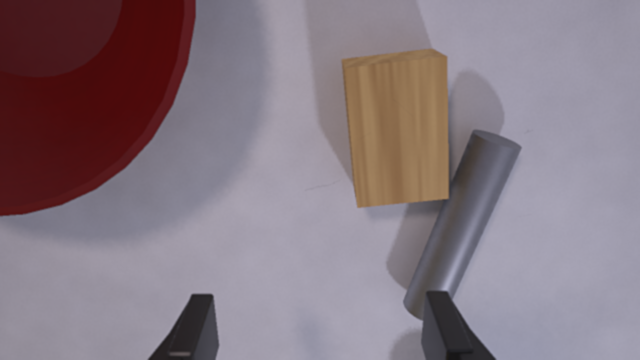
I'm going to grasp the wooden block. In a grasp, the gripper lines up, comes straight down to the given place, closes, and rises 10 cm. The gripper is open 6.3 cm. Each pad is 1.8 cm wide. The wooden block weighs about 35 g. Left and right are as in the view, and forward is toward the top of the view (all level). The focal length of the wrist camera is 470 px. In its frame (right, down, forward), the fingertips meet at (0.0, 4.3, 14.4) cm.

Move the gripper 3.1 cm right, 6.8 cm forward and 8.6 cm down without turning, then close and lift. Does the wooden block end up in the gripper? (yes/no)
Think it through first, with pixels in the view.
Open fingertips: (318, 54) and (467, 53)
Their height above the table: 0.4 cm
Way in: clear.
The fingers overlap it by 2.0 cm from their tips.
Width at the pads: 3.9 cm
Once gripped, the pads press on it head-on.
Weight: about 35 g
Center of mass: (394, 128), 2.8 cm horizontally from the middle of where it's gripped
The pads can hold that.
Answer: yes
